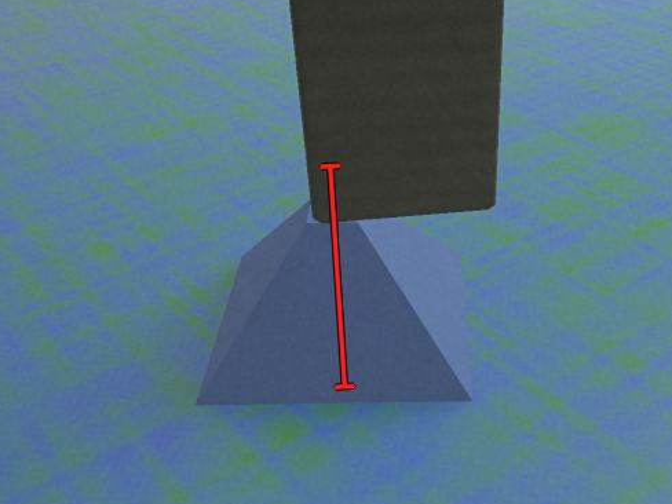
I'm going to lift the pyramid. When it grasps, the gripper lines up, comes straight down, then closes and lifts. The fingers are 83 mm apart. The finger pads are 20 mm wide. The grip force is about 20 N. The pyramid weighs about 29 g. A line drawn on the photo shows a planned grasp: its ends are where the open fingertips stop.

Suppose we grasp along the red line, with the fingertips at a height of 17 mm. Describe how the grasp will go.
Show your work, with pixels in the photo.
Open fingertips: (330, 166) and (344, 386)
Way in: clear.
The fingers overlap it by 11 mm from their tips.
They meet a corner or a slope.
That's too steep for friction to hold.
Answer: It slips out of the fingers as they lift.
